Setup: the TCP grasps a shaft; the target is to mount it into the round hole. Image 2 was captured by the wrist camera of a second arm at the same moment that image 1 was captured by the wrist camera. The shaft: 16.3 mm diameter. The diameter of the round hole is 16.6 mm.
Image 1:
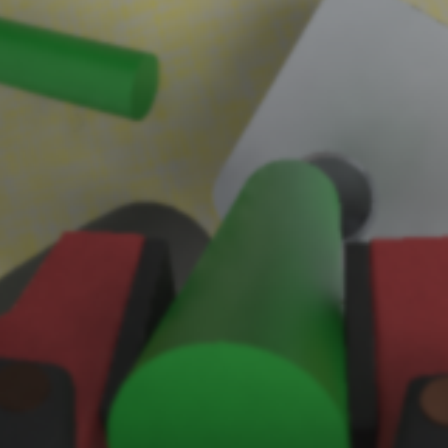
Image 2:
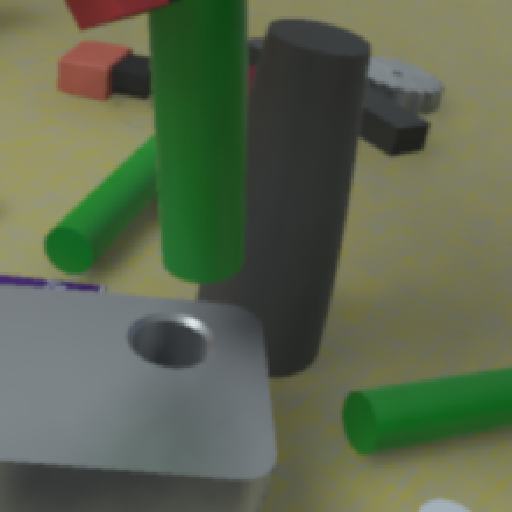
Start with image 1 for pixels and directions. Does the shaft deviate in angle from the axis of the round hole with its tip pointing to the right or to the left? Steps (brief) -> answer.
Tip at (288, 207)
50 mm back along its center line: (264, 302)
If it were straight, that would be at (185, 295)
The difference has a component of 77.3 px to the right
At about 9.16 px/mm, that's 77.3 / 9.16 = 8.4 mm
Its tail end leans asin(8.4 / 50) = 10° that way, so its tip points to the left
Answer: left

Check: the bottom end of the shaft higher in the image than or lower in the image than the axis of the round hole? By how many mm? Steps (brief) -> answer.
Tip at (288, 207), round hole at (327, 201)
Gap along the axis ≈ 22.5 mm
Pushed straight in, it lands at (314, 184)
Its miss has a component of 15.8 px toward the top of the picture
Scale that way ≈ 5.17 px/mm
Offset = 15.8 / 5.17 = 3.1 mm
Answer: higher, 3.1 mm

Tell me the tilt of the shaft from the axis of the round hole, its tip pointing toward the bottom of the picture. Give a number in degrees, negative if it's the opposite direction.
0

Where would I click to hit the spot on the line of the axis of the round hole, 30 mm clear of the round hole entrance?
(293, 237)

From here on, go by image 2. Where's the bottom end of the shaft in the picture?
(202, 257)

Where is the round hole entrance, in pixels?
(171, 339)

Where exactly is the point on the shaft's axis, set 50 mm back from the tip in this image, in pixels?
(197, 24)

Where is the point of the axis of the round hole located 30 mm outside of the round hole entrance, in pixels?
(189, 220)

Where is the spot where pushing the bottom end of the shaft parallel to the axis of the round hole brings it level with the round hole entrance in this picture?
(188, 345)

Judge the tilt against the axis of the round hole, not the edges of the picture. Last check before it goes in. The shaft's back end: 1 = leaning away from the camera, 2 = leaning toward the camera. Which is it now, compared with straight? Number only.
2

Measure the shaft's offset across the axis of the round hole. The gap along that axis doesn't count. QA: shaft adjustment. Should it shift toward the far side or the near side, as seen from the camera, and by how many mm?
Far side, 1.0 mm

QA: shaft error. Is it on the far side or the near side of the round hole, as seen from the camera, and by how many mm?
Near side, 1.0 mm
